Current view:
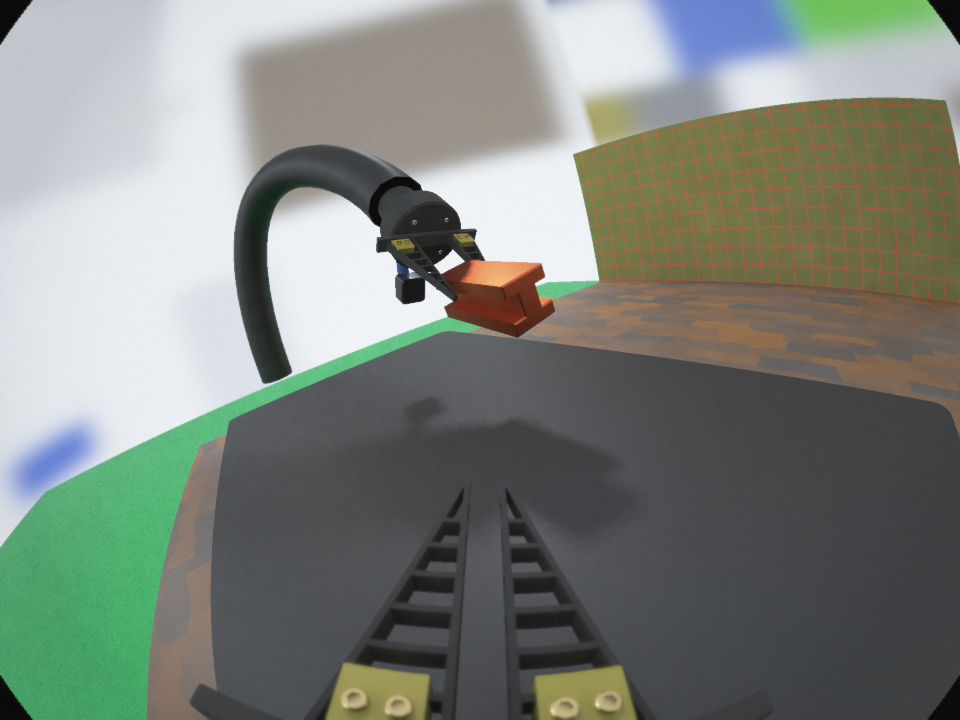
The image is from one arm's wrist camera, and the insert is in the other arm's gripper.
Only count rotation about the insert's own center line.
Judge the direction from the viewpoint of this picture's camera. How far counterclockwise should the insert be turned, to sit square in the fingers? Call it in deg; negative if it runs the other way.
-18.2

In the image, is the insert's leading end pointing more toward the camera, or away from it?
Toward
